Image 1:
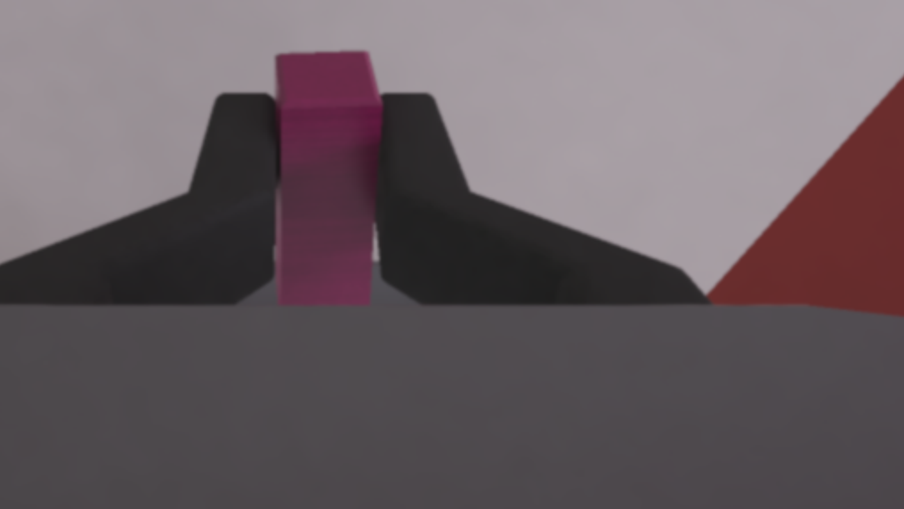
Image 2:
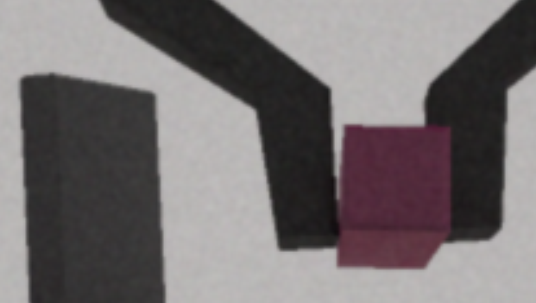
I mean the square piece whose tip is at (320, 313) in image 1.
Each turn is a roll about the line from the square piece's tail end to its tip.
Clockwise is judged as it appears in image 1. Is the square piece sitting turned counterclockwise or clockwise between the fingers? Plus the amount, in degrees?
4° counterclockwise
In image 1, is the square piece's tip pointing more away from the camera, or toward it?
away
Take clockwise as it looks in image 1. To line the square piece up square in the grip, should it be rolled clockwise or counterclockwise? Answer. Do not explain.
clockwise
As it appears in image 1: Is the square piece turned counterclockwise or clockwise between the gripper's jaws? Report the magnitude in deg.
4° counterclockwise
